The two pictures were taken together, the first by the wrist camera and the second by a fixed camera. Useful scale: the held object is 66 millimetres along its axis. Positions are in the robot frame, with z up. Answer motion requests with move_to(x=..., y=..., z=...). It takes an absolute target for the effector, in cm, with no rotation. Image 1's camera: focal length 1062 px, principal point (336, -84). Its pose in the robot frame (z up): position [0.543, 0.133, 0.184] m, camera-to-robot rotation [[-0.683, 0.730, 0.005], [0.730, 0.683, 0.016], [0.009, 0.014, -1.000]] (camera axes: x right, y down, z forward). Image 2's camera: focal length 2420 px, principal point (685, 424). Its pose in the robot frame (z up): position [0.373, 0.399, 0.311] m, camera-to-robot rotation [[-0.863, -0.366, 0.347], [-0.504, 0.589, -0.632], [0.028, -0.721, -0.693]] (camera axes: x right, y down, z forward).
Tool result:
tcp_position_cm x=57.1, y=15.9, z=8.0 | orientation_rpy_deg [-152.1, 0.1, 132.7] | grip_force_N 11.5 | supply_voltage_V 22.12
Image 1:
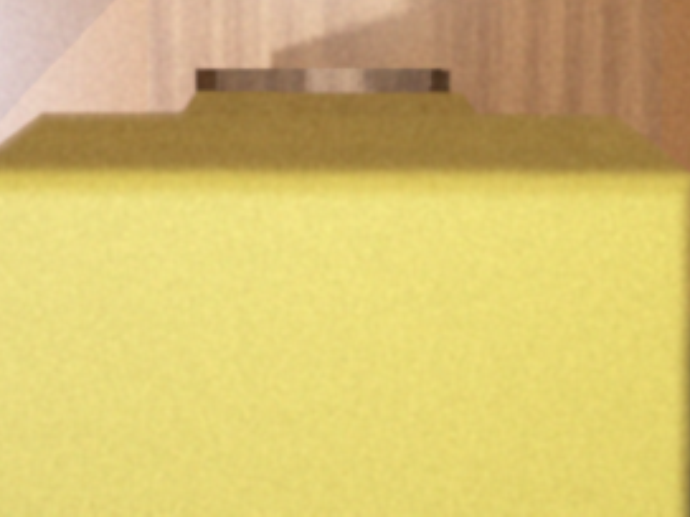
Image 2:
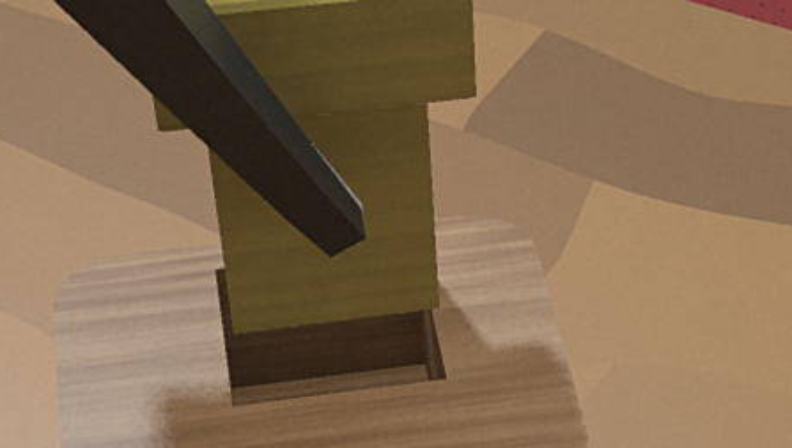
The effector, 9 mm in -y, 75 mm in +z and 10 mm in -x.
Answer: move_to(x=56.1, y=15.0, z=15.5)

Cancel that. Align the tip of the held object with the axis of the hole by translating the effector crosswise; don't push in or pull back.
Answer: move_to(x=57.2, y=15.9, z=8.0)
